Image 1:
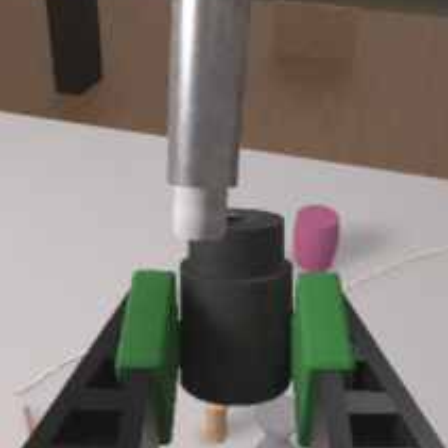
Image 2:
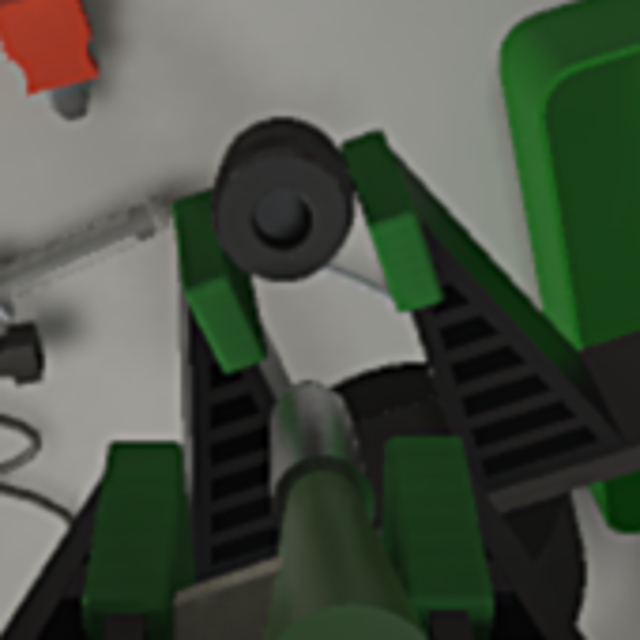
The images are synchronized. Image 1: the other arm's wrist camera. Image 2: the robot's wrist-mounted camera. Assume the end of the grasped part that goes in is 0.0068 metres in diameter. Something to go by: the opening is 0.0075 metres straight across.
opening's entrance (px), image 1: x=236, y=218
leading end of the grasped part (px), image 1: x=199, y=235
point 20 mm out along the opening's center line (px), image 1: x=237, y=95
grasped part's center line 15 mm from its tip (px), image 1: x=205, y=118
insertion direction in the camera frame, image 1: [-0.01, 1.00, 0.09]
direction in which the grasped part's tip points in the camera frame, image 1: [-0.05, 1.00, 0.03]
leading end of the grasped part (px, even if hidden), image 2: x=307, y=405
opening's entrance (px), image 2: x=282, y=220
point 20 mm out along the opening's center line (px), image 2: x=282, y=260
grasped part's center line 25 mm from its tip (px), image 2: x=318, y=478
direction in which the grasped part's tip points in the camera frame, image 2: [0.00, -0.13, 0.99]
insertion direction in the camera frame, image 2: [0.02, -0.21, 0.98]
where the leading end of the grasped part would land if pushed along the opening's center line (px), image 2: x=307, y=397
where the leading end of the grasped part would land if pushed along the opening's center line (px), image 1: x=199, y=257
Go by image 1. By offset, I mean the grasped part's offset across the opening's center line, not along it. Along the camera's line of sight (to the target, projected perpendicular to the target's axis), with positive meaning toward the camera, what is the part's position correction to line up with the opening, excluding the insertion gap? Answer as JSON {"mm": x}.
{"mm": -23}
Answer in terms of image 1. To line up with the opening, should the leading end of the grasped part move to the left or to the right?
right
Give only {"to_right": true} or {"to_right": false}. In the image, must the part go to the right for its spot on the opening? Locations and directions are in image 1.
{"to_right": true}
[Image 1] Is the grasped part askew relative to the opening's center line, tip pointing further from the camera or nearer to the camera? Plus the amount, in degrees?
nearer, 4°
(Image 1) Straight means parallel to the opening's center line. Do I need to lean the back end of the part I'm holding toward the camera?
Yes.
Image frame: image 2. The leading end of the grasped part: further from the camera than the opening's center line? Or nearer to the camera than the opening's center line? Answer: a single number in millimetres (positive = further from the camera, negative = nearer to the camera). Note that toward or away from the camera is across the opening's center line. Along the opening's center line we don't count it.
+23
